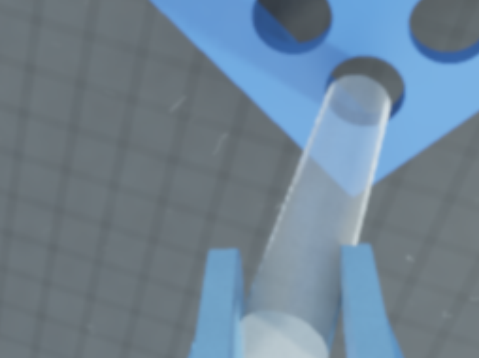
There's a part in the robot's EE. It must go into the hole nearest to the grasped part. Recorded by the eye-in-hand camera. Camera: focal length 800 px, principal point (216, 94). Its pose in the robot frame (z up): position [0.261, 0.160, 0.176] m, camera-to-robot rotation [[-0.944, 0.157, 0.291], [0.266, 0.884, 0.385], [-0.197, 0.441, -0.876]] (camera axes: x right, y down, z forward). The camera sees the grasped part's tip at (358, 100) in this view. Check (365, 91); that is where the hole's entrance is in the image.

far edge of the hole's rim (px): (361, 126)
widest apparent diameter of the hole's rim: 81 px
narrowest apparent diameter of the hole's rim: 71 px
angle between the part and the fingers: 14 deg
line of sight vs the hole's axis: 26 deg
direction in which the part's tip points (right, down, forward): [0.30, -0.48, 0.83]
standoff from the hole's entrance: 2.3 mm
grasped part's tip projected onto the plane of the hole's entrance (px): (358, 95)
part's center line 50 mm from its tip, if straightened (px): (343, 256)
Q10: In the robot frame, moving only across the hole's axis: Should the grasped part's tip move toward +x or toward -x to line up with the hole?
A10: -x
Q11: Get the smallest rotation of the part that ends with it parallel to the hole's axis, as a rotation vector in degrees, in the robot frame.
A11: [2, -7, 0]
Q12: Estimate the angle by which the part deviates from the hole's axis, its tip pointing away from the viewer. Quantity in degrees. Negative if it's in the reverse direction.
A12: -3
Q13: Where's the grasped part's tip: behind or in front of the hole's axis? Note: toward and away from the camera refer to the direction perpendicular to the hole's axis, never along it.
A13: behind
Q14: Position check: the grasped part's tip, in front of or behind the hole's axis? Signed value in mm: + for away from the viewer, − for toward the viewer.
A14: 1.0
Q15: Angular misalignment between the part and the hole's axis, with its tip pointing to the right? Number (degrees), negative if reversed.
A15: 6
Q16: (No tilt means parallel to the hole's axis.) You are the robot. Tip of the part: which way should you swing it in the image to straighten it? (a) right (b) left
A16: b
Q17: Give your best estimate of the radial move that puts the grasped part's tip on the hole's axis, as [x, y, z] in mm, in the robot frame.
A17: [-1.4, -0.6, 0.0]
